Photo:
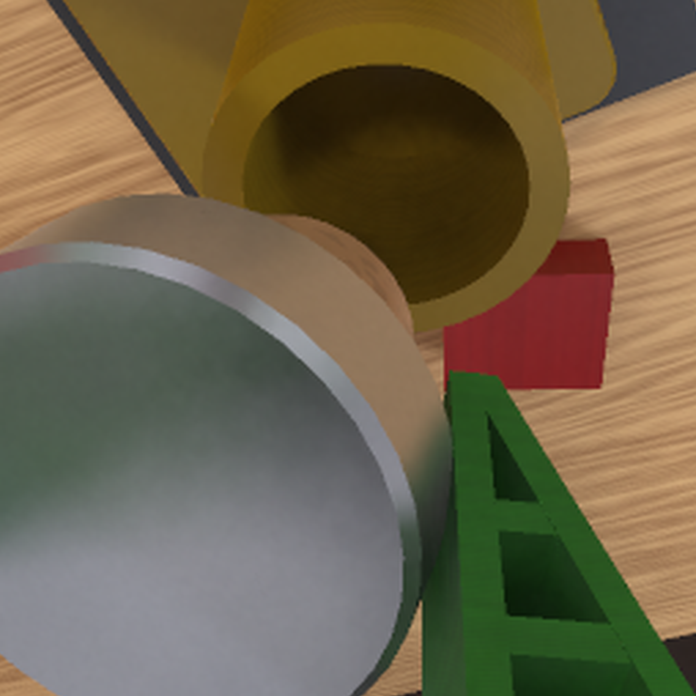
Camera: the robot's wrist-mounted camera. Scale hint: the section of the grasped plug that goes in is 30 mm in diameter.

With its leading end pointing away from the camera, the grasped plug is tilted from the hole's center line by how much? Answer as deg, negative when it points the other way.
+14

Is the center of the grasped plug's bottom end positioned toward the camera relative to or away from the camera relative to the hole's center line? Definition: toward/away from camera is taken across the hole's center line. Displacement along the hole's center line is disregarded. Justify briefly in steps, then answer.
Leading end at (297, 329), hole at (386, 195)
Gap along the axis ≈ 15.9 mm
Pushed straight in, it lands at (310, 236)
Its miss has a component of 48.0 px away from the camera
Scale that way ≈ 7.55 px/mm
Offset = 48.0 / 7.55 = 6.4 mm
So: Away

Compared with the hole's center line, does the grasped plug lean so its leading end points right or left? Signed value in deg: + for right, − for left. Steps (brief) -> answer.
Leading end at (297, 329)
30 mm back along its center line: (157, 494)
If it were straight, that would be at (262, 580)
The difference has a component of 108.8 px left
At about 13.27 px/mm, that's 108.8 / 13.27 = 8.2 mm
Its rear end leans asin(8.2 / 30) = 16° that way, so its leading end points right
So: +16

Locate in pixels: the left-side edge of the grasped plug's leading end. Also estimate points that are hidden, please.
(186, 304)

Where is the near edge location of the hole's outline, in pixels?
(401, 65)

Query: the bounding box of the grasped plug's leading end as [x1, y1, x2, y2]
[186, 215, 414, 434]

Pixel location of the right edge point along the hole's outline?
(527, 209)

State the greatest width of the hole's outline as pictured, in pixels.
287 px

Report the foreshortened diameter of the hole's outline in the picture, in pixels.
240 px
